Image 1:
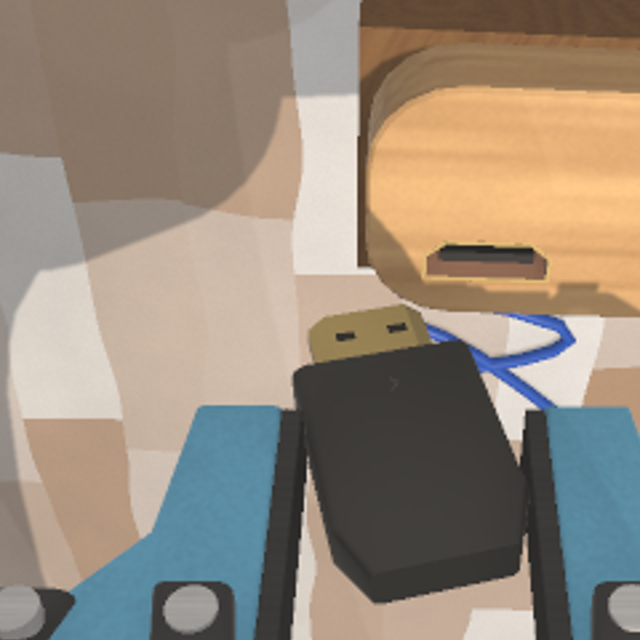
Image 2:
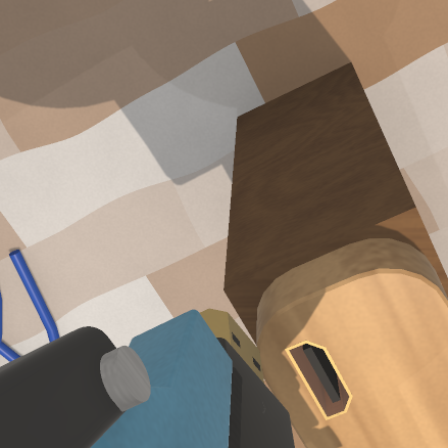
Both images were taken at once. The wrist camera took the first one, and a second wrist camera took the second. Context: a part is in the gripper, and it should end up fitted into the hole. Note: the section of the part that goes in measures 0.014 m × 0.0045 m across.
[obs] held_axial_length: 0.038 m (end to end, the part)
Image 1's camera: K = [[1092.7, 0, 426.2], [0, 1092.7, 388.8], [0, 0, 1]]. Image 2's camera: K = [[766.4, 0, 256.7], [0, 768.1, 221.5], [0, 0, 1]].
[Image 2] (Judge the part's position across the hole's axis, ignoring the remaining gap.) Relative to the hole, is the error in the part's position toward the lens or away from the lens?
Toward the lens
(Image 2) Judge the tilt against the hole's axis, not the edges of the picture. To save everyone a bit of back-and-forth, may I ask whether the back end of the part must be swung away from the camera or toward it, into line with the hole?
Toward
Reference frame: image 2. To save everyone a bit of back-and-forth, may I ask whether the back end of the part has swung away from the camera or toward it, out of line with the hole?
Away
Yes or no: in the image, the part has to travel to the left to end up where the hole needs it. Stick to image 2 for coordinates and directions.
No
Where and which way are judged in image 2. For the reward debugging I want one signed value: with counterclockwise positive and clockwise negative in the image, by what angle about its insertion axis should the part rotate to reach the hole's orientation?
-2°
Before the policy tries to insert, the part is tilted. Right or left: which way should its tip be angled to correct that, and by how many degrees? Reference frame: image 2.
Right, 5 degrees
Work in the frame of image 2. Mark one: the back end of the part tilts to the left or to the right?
right
